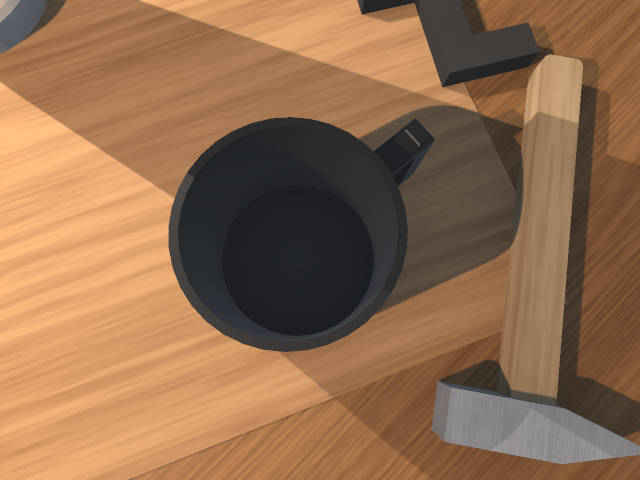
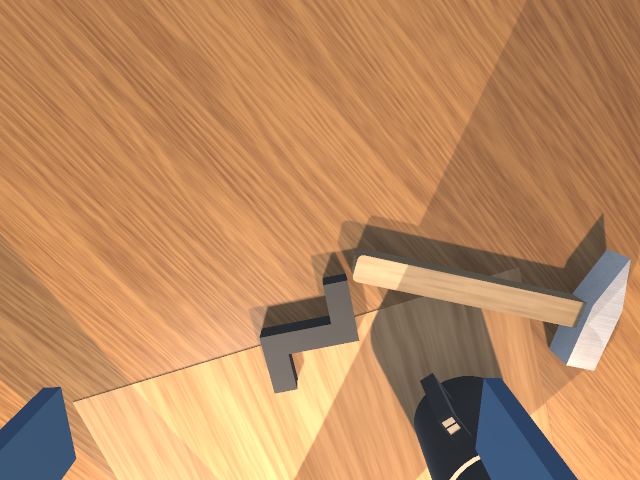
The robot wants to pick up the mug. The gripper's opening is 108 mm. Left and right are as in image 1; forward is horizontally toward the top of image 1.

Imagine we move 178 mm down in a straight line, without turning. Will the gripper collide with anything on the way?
No.
